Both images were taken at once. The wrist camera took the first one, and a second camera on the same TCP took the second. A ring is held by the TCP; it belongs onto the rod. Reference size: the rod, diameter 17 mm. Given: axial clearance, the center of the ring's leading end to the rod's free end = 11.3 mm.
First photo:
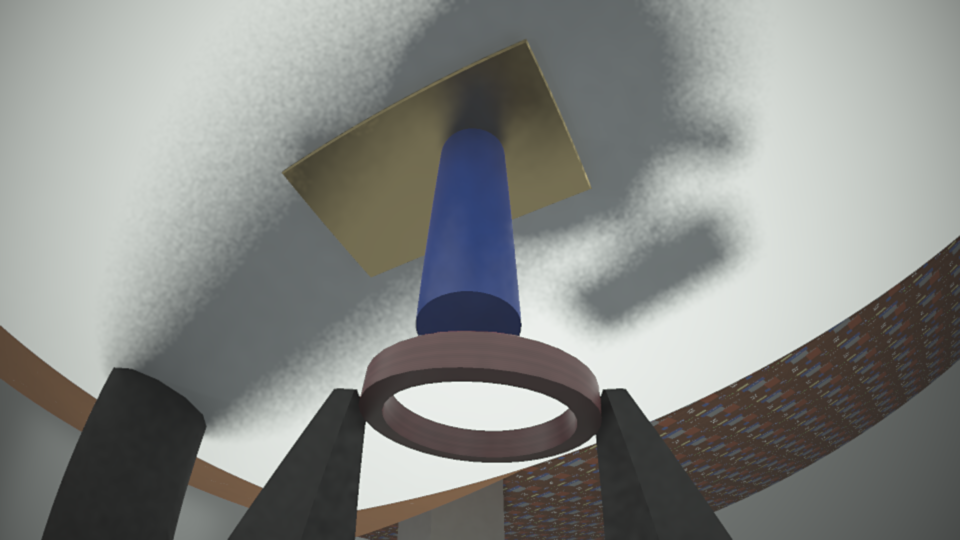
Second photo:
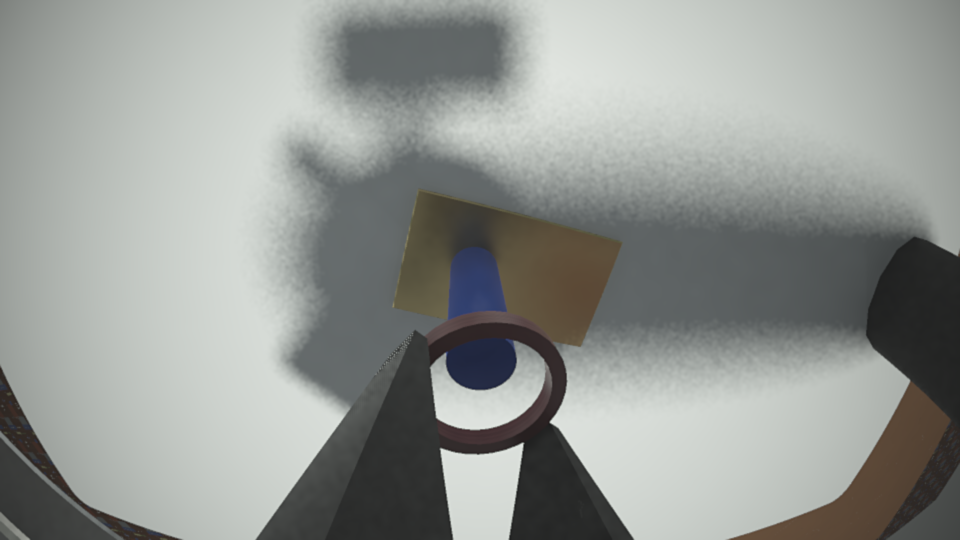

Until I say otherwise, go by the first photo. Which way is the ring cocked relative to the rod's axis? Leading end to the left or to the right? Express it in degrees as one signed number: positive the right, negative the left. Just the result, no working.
+4
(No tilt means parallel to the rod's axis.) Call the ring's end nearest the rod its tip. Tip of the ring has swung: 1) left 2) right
2
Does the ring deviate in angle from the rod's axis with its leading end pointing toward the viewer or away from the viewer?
Toward
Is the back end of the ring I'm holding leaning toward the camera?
No.
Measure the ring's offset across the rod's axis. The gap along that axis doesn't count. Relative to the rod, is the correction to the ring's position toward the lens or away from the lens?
Toward the lens
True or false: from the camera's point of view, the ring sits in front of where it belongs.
False
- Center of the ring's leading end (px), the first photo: [481, 396]
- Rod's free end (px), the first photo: [468, 328]
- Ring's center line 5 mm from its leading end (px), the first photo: [479, 427]
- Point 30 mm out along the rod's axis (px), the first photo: [465, 515]
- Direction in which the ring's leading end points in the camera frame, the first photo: [0.07, -0.73, 0.68]
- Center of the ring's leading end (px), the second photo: [483, 381]
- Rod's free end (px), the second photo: [481, 362]
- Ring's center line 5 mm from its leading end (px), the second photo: [486, 396]
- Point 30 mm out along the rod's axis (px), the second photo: [488, 455]
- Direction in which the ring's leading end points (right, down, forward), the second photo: [-0.15, -0.36, 0.92]
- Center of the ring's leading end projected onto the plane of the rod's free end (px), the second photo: [480, 352]
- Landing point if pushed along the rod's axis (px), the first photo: [481, 336]
